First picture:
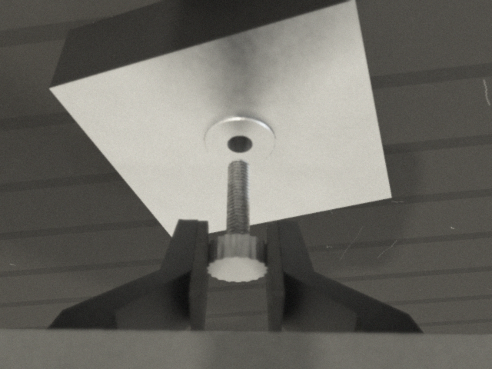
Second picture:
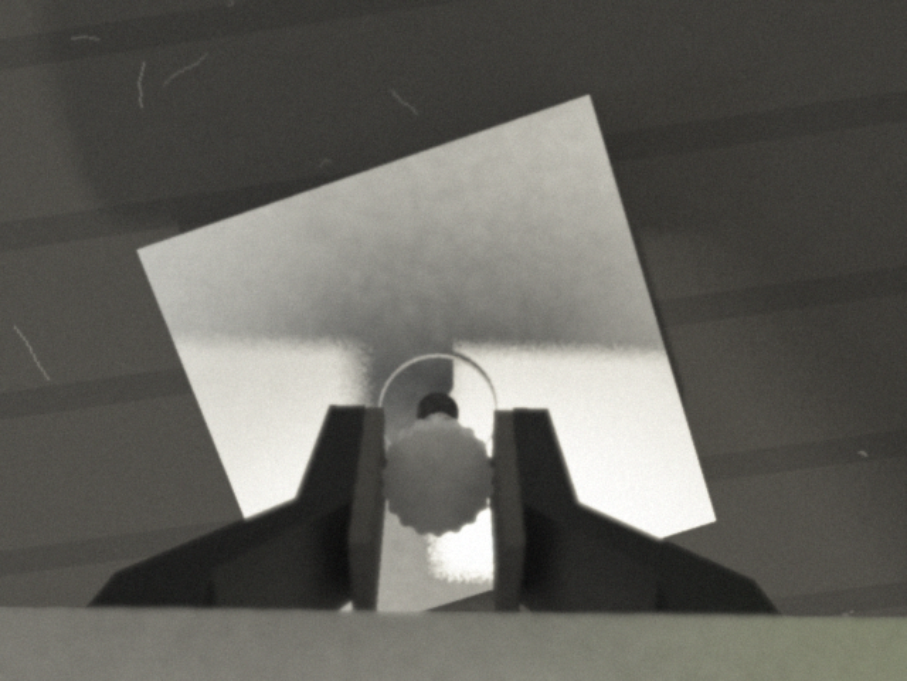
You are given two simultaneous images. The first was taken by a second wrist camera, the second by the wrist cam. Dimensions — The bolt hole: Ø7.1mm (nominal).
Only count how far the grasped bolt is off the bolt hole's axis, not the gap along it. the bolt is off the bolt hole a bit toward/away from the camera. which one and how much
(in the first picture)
toward, 0.6 mm
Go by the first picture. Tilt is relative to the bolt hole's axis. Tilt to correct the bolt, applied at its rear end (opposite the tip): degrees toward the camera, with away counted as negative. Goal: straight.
5°
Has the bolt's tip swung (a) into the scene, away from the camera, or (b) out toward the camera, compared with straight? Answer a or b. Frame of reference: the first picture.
b
